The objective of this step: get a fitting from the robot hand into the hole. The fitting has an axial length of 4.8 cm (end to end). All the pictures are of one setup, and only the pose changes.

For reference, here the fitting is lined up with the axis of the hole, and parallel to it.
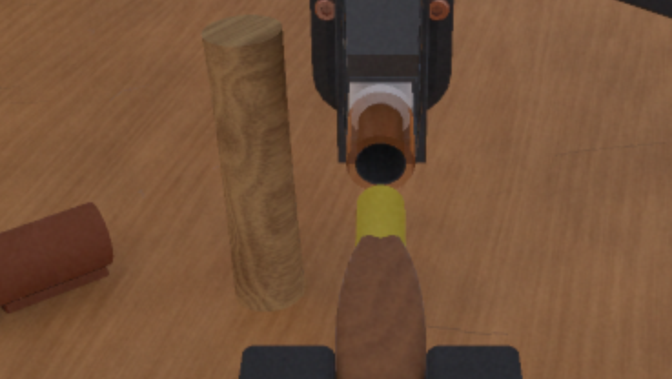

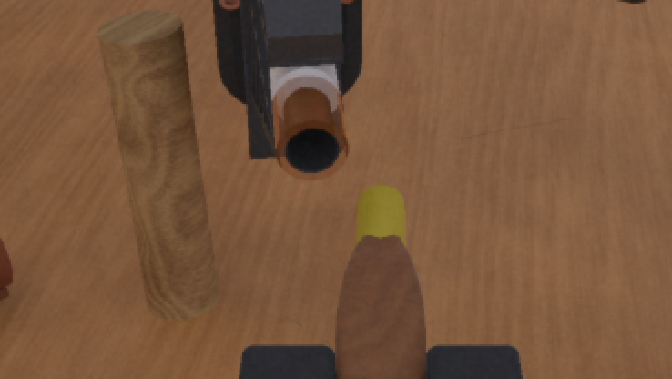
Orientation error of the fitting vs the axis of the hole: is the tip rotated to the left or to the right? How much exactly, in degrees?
Right, 6.8°

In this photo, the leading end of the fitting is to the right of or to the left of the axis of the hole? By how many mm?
Right, 7.9 mm

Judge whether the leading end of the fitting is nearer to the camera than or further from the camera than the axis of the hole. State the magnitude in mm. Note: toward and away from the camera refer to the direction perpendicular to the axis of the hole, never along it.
Further, 7.9 mm

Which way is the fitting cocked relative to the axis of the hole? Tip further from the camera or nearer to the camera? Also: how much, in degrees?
Further, 0.8°

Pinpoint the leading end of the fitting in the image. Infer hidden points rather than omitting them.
(380, 203)

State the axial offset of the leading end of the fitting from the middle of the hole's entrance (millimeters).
3.4 mm

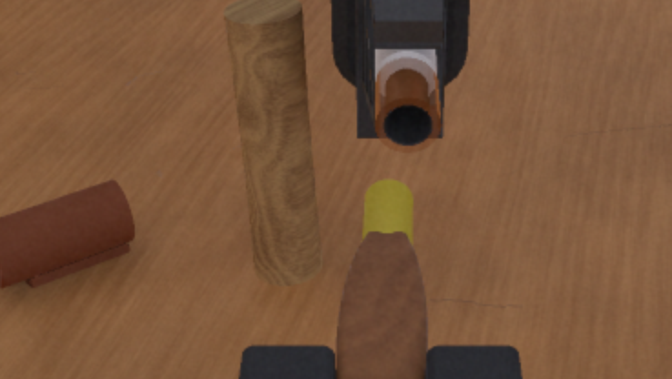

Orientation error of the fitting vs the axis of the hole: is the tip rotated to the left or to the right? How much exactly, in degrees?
Right, 1.9°

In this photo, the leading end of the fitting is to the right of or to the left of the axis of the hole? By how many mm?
Left, 2.9 mm

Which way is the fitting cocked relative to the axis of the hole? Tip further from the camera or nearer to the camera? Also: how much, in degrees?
Nearer, 1.7°

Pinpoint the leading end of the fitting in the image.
(389, 197)

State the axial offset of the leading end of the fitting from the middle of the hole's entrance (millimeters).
17.4 mm

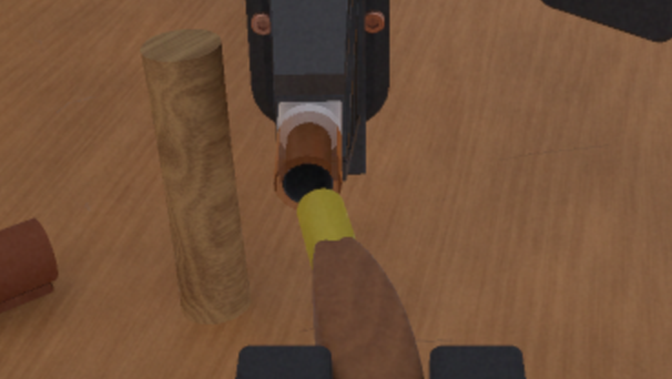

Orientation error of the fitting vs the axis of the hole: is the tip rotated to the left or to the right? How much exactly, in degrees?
Left, 10.9°

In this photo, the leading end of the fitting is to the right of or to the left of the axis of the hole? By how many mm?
Right, 1.8 mm

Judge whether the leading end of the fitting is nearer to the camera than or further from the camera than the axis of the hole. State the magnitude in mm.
Nearer, 3.4 mm

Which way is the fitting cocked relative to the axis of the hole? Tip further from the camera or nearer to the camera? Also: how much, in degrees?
Further, 0.6°

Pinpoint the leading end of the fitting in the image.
(320, 207)

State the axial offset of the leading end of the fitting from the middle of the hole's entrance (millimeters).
9.8 mm

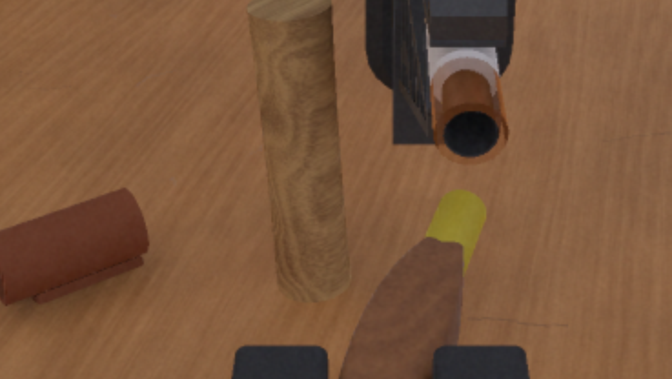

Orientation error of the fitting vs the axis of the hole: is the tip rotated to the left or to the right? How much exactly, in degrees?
Right, 17.5°

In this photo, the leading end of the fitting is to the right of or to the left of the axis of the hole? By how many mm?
Left, 2.0 mm

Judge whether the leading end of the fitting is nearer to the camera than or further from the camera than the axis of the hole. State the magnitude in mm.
Further, 11.0 mm

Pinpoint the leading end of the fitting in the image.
(463, 208)

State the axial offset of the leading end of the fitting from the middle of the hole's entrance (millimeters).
1.1 mm

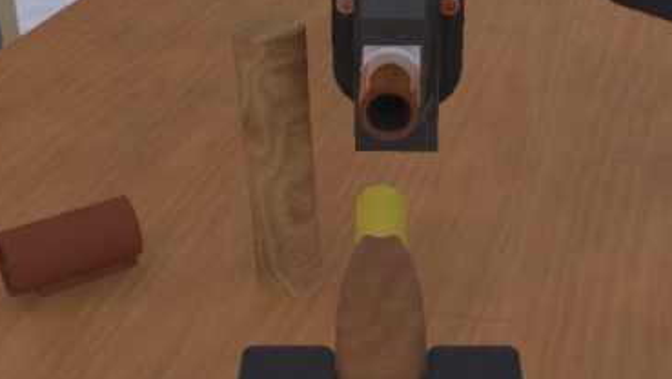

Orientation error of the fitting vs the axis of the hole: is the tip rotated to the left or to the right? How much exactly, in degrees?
Left, 1.7°

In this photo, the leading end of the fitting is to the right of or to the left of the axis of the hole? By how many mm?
Left, 0.6 mm

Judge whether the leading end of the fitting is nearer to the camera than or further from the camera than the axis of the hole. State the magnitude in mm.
Nearer, 2.0 mm

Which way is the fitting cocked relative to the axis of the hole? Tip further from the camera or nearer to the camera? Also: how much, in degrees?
Nearer, 3.2°

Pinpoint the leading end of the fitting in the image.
(380, 203)

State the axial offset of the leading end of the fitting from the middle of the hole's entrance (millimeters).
27.9 mm

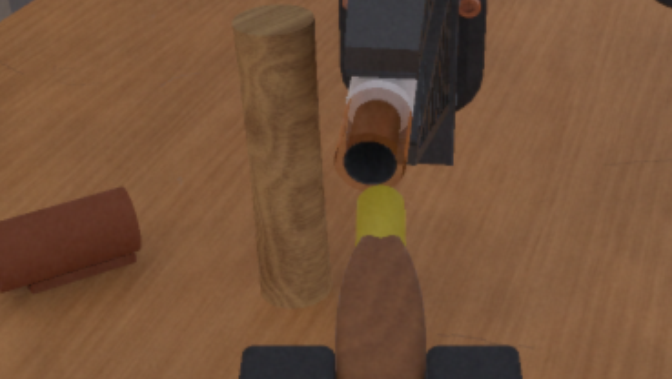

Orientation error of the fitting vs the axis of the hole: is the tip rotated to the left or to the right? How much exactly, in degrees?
Left, 5.2°

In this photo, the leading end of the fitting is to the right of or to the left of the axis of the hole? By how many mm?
Right, 2.3 mm

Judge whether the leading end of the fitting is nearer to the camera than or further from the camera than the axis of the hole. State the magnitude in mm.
Further, 4.6 mm

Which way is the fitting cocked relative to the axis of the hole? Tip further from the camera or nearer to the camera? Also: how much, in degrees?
Further, 0.7°

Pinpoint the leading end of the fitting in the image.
(380, 203)

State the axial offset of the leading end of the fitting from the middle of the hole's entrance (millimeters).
2.3 mm

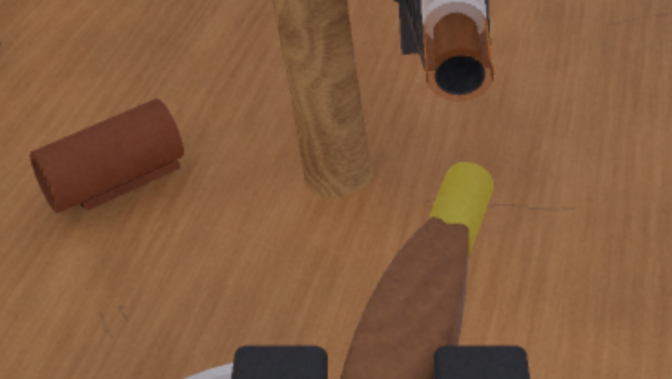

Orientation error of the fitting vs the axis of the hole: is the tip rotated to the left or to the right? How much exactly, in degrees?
Right, 19.1°

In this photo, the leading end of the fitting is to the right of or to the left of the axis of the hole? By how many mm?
Right, 0.1 mm

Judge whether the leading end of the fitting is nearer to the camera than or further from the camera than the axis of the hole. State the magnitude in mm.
Further, 1.7 mm

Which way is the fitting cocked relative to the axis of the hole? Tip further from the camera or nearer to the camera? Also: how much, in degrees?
0.0°

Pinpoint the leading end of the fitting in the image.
(470, 179)

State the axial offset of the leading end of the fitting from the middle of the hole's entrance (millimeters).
19.7 mm
